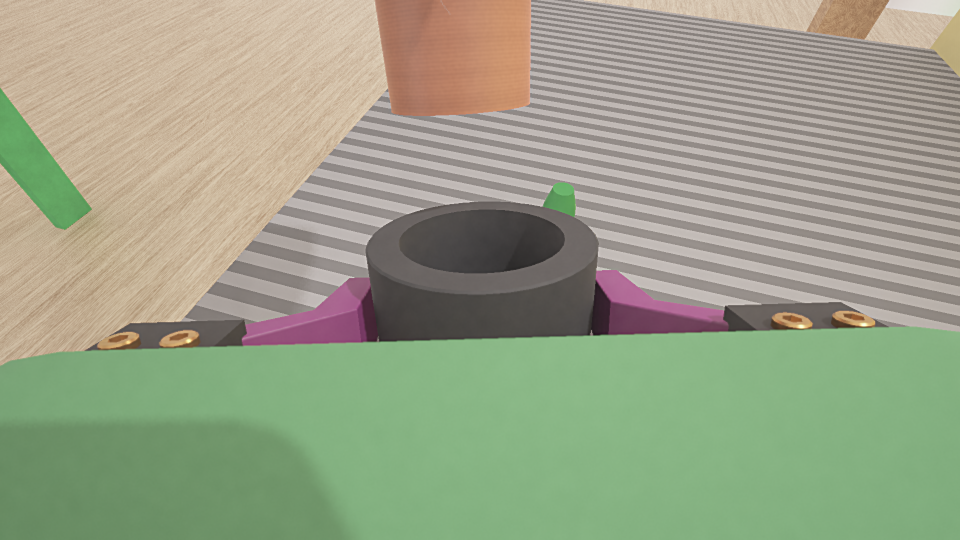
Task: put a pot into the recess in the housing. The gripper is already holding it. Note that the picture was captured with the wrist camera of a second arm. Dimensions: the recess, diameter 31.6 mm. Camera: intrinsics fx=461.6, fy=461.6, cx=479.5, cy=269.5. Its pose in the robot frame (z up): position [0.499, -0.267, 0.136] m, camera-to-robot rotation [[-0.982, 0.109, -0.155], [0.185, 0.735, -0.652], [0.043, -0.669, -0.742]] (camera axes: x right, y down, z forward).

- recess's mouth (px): (481,236)
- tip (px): (460,106)
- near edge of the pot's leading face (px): (459,114)
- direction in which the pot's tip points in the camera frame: [0.06, 0.91, 0.42]
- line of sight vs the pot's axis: 85°
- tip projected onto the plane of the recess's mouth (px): (465,212)
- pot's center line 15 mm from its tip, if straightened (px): (456,20)
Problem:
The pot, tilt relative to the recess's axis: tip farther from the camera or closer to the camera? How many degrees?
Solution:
closer, 2°
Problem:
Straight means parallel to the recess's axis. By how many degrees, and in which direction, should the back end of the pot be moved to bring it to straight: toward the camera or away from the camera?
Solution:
2°, toward the camera
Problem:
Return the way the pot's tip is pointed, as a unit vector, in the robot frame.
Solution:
[-0.02, 0.40, -0.92]
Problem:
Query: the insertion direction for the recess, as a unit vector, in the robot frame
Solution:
[0.00, 0.37, -0.93]
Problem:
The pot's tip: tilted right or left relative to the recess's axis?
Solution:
right
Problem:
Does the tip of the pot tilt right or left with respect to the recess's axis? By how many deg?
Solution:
right, 2°
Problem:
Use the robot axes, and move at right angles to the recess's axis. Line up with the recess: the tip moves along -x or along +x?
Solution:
-x
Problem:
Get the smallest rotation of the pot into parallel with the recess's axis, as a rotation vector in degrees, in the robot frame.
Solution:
[-2, -1, 0]
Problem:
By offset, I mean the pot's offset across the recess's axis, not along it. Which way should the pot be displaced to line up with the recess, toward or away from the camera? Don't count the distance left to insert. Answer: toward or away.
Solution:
toward
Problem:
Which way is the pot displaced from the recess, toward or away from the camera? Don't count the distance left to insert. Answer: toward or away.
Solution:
away
